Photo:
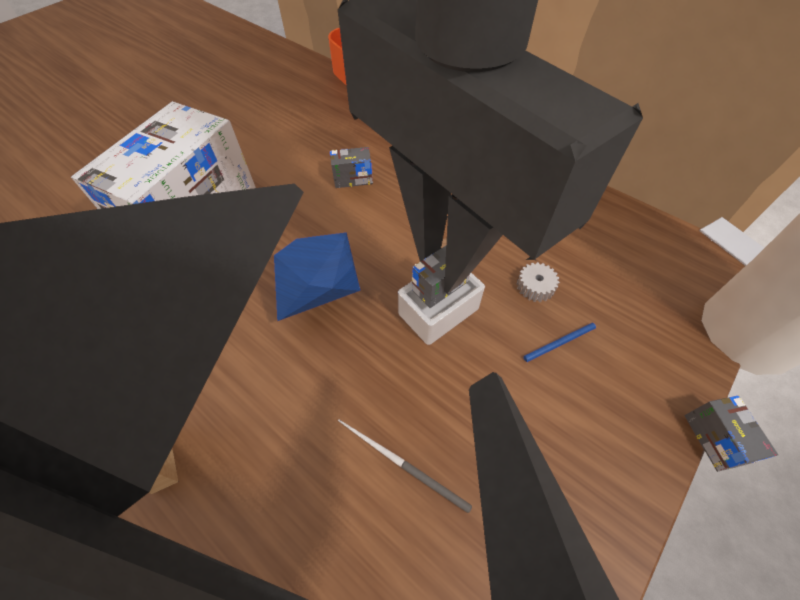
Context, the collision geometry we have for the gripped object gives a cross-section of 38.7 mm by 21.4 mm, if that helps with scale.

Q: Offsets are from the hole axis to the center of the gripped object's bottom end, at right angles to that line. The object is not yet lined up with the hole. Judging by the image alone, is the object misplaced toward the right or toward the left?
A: Toward the left
